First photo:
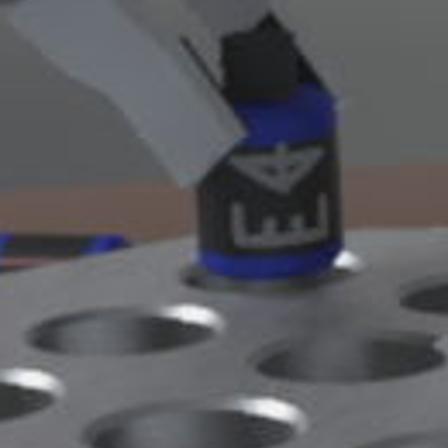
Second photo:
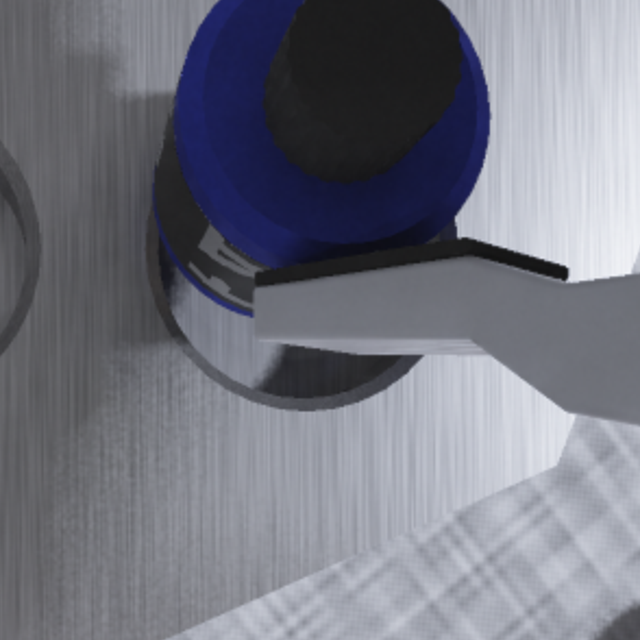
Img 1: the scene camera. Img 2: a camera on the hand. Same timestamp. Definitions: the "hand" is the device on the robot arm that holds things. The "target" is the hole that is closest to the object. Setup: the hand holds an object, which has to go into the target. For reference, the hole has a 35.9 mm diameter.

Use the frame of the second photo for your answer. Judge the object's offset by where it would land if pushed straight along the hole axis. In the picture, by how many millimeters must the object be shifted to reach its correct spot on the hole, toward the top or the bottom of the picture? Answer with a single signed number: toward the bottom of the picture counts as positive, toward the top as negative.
+6 mm

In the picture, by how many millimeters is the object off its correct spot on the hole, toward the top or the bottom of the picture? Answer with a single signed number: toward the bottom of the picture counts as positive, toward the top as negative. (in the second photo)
-6 mm

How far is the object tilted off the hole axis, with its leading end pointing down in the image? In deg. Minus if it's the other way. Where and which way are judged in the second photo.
1

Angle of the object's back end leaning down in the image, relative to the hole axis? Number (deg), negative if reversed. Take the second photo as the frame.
-1
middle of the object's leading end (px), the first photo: (271, 264)
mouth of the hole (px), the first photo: (270, 270)
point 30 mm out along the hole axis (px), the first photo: (262, 125)
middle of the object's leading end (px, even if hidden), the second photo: (275, 199)
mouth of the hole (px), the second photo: (304, 251)
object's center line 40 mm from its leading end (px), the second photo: (356, 83)
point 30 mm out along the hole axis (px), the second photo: (367, 191)
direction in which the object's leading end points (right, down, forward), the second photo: [-0.13, 0.02, 0.99]
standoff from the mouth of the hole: 3 mm
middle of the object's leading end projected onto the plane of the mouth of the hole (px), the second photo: (271, 205)
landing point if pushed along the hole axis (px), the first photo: (272, 278)

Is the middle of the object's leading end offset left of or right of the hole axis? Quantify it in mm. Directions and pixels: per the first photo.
0 mm
